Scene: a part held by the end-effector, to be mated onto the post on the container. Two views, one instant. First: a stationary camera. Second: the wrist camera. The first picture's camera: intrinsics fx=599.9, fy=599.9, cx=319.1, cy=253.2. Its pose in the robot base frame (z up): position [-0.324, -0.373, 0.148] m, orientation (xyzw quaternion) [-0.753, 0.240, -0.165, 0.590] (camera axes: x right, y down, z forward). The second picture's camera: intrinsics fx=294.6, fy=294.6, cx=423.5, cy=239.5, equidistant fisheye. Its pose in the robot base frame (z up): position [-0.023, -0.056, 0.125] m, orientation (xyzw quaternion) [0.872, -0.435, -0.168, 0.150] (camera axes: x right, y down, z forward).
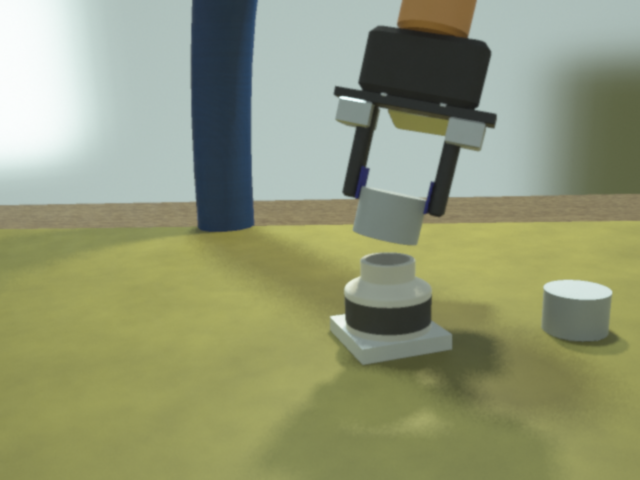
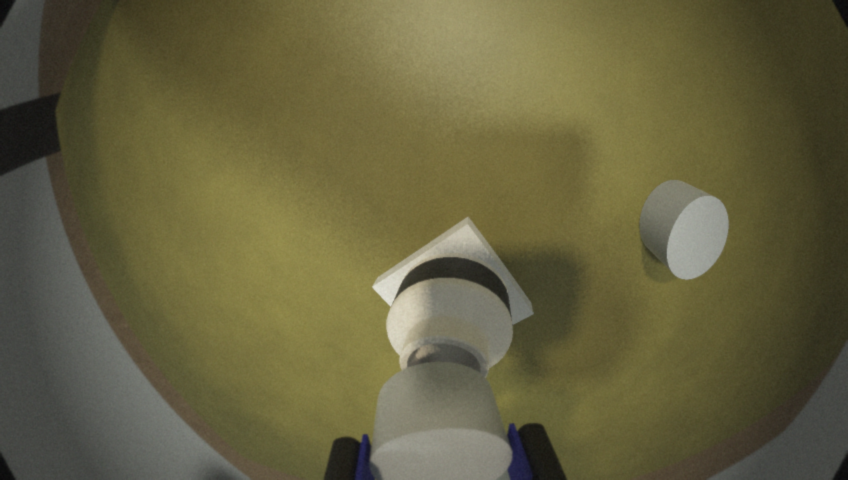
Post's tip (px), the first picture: [387, 258]
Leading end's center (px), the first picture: [384, 237]
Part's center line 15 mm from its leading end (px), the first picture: [390, 213]
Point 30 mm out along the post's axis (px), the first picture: [387, 210]
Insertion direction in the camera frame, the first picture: [0.03, 0.97, 0.25]
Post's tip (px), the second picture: [443, 369]
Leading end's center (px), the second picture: [435, 404]
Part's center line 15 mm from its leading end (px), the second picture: [438, 437]
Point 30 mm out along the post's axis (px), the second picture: [431, 440]
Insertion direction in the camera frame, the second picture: [0.16, -0.41, 0.90]
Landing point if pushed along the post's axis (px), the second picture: [440, 374]
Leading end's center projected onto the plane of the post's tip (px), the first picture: [384, 260]
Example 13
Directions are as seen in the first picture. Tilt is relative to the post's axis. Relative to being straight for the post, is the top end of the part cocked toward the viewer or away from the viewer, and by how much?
Away from the viewer, 7°
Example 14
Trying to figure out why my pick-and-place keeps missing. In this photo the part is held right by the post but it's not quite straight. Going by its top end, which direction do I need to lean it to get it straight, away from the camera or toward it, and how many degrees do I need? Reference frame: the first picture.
Toward the camera, 7°
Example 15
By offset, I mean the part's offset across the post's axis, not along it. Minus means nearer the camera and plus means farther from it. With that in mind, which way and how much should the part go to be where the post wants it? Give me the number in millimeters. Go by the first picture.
+2.9 mm
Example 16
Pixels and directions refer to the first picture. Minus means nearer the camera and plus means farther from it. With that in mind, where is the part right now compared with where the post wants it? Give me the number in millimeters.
-2.9 mm
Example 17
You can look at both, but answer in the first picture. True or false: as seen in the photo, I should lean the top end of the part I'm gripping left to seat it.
True
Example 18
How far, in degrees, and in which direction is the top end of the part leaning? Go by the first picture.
13° to the right
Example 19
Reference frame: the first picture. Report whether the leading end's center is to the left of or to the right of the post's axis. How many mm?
1.7 mm left
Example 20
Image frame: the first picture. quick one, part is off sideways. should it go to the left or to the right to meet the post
to the right
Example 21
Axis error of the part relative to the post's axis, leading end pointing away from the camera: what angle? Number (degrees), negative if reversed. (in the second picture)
11
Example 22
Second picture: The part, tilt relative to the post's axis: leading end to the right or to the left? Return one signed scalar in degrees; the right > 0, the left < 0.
-10
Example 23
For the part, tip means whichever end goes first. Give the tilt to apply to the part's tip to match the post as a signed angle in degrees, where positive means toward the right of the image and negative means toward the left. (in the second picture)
+10°
